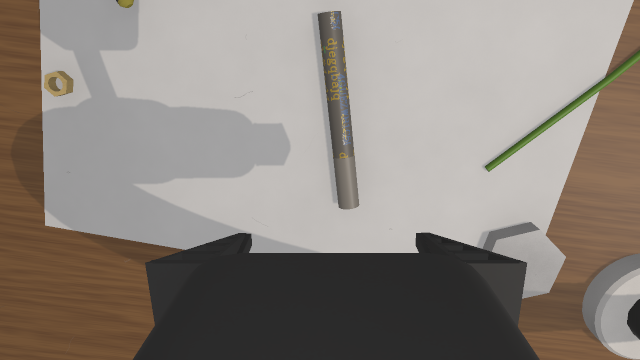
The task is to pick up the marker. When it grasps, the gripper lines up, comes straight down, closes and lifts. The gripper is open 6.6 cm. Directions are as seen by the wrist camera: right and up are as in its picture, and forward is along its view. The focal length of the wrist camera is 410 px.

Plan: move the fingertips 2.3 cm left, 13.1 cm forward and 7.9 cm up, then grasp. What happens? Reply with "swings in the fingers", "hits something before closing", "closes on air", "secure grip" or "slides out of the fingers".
hits something before closing
